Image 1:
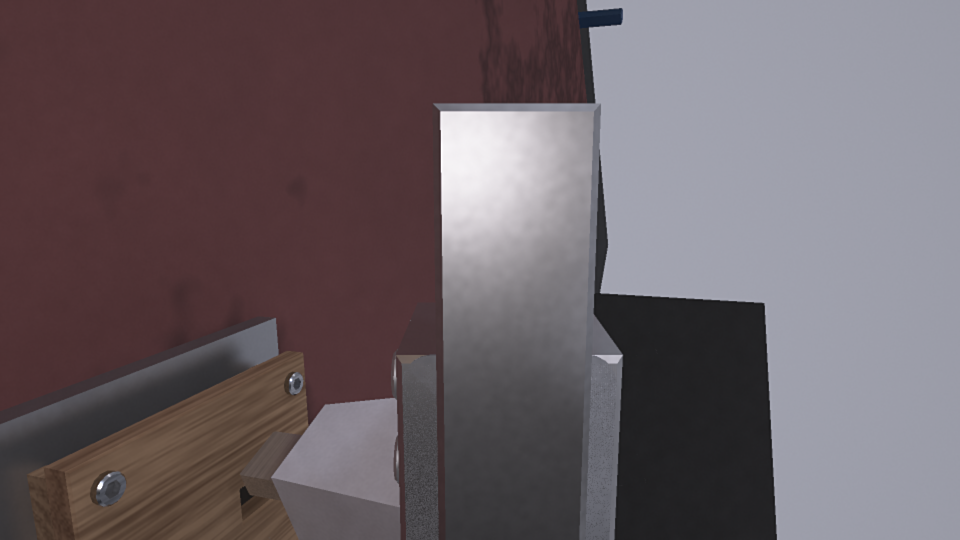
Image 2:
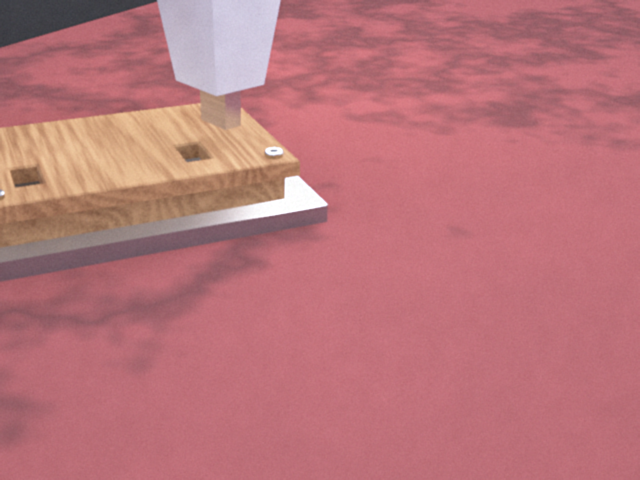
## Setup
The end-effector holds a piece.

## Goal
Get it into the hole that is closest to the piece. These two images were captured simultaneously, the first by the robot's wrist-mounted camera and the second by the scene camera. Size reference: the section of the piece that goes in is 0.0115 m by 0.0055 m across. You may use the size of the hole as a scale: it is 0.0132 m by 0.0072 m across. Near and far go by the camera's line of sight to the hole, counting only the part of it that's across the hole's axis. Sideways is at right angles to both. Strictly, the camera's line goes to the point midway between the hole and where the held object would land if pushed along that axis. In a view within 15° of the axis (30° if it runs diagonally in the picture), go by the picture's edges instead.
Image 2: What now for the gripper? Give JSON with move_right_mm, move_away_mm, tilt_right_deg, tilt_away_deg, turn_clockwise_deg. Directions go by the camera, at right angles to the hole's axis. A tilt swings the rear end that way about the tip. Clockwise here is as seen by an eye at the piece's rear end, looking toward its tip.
{"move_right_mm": -8.3, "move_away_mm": -8.7, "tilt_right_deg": -1, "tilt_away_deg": 0, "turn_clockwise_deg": 20}
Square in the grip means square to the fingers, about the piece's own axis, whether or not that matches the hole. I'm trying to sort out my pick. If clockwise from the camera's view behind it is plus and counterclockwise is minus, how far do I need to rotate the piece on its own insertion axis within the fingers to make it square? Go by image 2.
20.1°
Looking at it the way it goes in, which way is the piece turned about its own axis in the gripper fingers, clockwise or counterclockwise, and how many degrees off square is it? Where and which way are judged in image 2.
20.1° counterclockwise
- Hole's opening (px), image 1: (264, 489)
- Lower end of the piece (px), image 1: (261, 461)
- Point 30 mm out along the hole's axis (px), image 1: (388, 514)
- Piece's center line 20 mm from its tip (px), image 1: (347, 476)
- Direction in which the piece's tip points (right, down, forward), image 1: [-0.94, -0.03, 0.33]
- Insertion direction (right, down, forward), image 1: [-0.94, -0.05, 0.33]
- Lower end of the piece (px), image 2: (220, 123)
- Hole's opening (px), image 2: (193, 151)
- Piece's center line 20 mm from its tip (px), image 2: (219, 54)
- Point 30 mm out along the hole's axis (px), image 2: (186, 46)
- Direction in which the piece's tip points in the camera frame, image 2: [-0.03, 0.89, 0.45]
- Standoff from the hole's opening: 5 mm
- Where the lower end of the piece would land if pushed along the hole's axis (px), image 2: (221, 139)
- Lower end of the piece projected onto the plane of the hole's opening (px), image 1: (240, 458)
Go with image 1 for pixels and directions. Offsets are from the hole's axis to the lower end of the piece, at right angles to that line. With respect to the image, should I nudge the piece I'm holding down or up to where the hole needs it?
down
